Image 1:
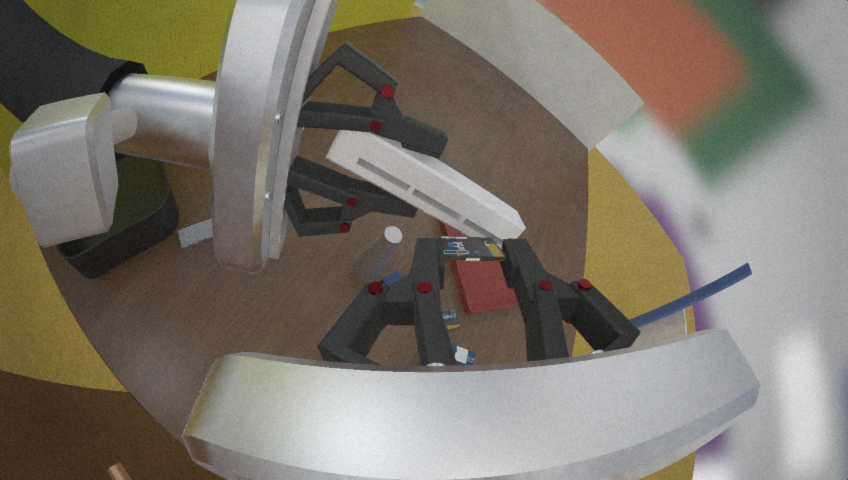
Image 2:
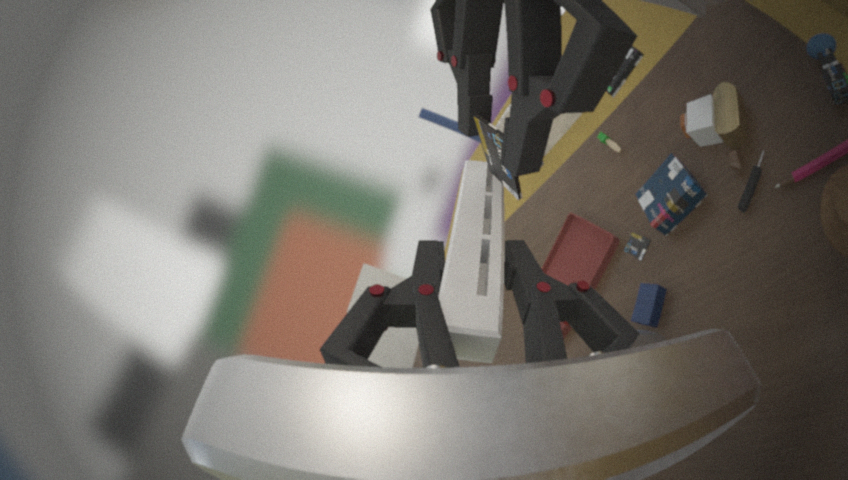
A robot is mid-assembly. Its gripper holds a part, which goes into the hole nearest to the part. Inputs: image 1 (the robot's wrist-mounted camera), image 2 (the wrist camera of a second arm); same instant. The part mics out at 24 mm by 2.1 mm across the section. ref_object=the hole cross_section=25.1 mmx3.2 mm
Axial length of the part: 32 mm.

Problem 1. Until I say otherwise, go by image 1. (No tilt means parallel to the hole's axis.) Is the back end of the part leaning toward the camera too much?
Yes
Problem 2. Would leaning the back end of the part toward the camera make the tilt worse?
Yes
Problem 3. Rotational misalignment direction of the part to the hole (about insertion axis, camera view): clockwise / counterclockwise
counterclockwise
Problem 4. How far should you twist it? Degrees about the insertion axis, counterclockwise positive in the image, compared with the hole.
-32
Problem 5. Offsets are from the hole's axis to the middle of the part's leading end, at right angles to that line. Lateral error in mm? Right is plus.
-9.3 mm
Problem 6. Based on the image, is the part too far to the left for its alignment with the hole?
Yes
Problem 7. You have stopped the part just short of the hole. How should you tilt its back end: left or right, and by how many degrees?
Left, 4°
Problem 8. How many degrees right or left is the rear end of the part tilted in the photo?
4° right.
